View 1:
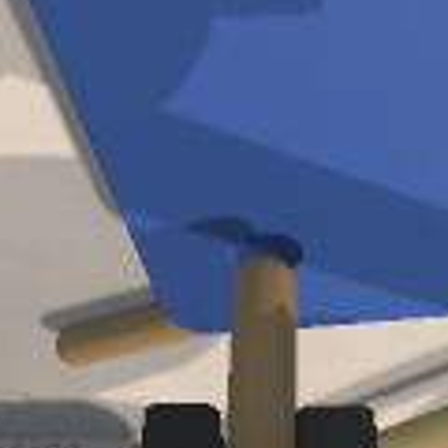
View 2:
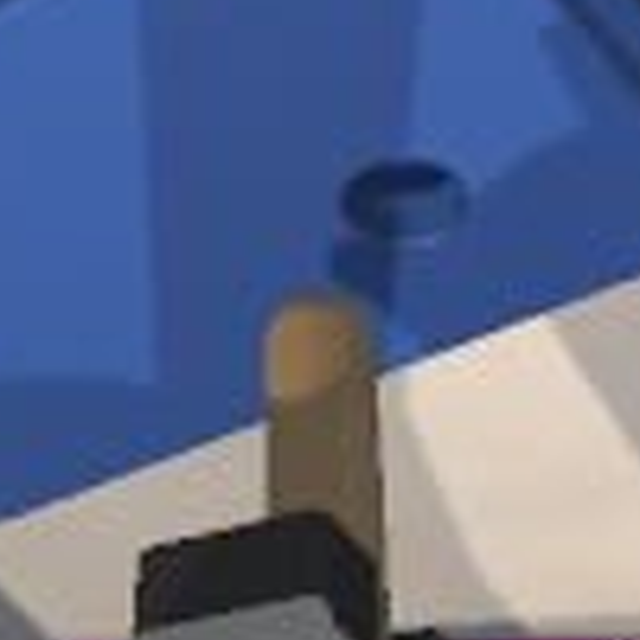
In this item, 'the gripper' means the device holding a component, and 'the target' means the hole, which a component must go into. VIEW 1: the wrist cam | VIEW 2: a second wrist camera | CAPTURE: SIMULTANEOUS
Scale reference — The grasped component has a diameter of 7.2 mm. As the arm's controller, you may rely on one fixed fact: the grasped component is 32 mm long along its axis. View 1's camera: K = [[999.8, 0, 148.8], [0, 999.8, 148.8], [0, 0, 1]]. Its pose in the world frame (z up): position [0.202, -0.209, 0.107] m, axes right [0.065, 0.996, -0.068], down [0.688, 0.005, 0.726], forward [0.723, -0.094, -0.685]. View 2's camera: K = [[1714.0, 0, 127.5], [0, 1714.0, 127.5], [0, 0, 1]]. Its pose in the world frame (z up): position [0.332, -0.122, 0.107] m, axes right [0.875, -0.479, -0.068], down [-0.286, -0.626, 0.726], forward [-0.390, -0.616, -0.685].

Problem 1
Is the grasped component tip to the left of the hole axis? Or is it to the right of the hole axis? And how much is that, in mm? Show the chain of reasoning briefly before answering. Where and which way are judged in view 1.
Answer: Leading end at [265, 262], hole at [268, 255]
Gap along the axis ≈ 6.0 mm
Pushed straight in, it lands at [264, 221]
Its miss has a component of 3.0 px to the left
Scale that way ≈ 8.21 px/mm
Offset = 3.0 / 8.21 = 0.4 mm
Answer: left, 0.4 mm

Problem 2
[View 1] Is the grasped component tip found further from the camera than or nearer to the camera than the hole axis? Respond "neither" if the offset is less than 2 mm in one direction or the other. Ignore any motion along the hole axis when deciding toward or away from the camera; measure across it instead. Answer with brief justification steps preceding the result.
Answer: View 1: leading end at [265, 262], hole at [268, 255]
View 2: leading end at [319, 303], hole at [403, 204]
Let g be the gap along the axis, d the offset away from view 1's camera, and s the offset to the right in view 1
s ≈ -0.4 mm
In view 1 it looks 0.8 mm out along the axis: 0.79 g + 0.61 d = 0.8
In view 2 it looks -5.9 mm across the axis (right is positive): 0.93 d - 0.37 s = -5.9
Solving: g = 6.0 mm, d = -6.5 mm
Answer: nearer
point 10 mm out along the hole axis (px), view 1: [269, 322]
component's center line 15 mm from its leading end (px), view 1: [262, 375]
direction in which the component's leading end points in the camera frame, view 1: [0.10, -0.73, 0.68]
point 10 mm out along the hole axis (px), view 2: [410, 323]
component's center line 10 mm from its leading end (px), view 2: [322, 432]
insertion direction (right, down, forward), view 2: [0.07, -0.73, 0.68]
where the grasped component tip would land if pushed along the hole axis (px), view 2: [318, 234]

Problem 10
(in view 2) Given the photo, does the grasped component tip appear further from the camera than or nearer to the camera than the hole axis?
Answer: further

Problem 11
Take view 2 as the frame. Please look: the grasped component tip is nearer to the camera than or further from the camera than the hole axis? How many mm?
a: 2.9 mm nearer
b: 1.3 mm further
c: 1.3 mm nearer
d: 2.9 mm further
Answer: d
